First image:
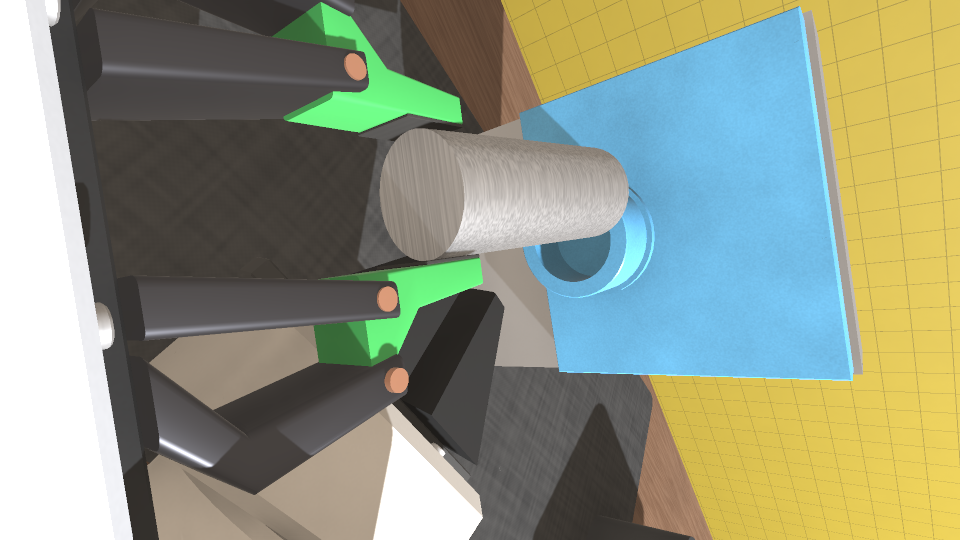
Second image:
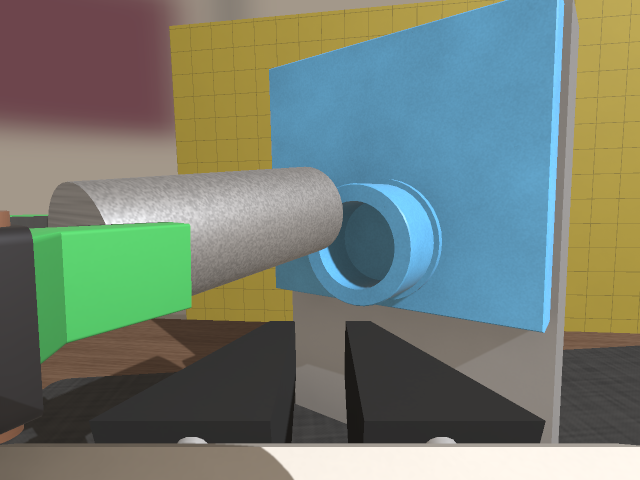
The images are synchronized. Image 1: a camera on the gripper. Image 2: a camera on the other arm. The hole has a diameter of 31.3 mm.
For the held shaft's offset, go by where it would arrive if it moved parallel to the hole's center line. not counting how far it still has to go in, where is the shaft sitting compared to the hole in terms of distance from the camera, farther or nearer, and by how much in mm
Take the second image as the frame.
farther, 13.1 mm

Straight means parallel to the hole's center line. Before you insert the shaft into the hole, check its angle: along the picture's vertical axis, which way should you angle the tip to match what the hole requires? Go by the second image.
Down

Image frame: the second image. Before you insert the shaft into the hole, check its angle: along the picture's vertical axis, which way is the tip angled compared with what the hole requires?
Up
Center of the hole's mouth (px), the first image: (570, 240)
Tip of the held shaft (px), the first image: (587, 193)
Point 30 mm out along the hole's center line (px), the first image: (526, 246)
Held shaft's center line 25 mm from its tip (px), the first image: (544, 193)
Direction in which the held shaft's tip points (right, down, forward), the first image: [0.68, -0.13, 0.72]
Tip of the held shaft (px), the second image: (307, 209)
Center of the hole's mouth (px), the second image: (353, 245)
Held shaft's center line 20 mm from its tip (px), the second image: (268, 218)
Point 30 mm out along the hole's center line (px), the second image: (298, 257)
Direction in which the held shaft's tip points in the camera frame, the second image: [0.59, -0.19, 0.79]
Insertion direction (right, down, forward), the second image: [0.59, -0.10, 0.80]
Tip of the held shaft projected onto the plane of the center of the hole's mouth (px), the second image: (319, 209)
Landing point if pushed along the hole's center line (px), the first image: (596, 193)

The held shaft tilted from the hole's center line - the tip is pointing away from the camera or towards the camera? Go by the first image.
Towards

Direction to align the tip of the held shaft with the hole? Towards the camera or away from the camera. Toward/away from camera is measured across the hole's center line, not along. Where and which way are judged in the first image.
Away

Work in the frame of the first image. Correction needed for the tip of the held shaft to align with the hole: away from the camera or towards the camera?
Away

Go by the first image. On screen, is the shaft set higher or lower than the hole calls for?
higher

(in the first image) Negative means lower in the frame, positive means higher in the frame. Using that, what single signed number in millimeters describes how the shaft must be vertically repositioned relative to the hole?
-16.4 mm
